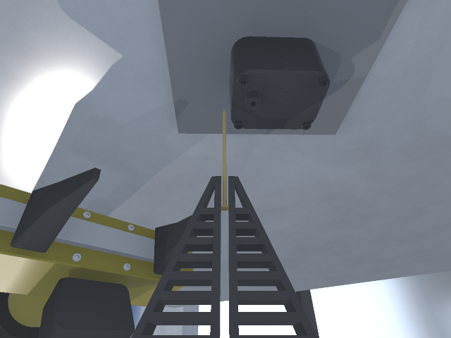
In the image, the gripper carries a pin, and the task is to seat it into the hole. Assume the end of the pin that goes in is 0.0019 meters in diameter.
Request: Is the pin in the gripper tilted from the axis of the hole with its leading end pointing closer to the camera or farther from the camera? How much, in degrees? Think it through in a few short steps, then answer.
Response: Leading end at (224, 109)
50 mm back along its center line: (224, 182)
If it were straight, that would be at (226, 180)
The difference has a component of 1.9 px farther from the camera
At about 1.14 px/mm, that's 1.9 / 1.14 = 1.7 mm
Its rear end leans asin(1.7 / 50) = 2° that way, so its leading end points closer to the camera
Answer: 2° closer

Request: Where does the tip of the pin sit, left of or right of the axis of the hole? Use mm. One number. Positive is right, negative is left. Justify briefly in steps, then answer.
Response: Leading end at (224, 109), hole at (253, 103)
Gap along the axis ≈ 1.2 mm
Pushed straight in, it lands at (224, 108)
Its miss has a component of 29.6 px left
Scale that way ≈ 1.7 px/mm
Offset = 29.6 / 1.7 = 17.4 mm
Answer: -17.4
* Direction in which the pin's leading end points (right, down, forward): [-0.01, -0.83, 0.56]
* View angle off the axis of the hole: 41°
